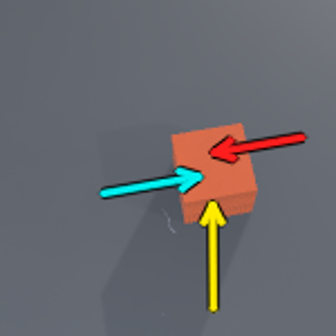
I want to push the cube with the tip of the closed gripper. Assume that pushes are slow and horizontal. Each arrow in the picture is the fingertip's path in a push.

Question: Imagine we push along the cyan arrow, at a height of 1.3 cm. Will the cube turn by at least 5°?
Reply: No
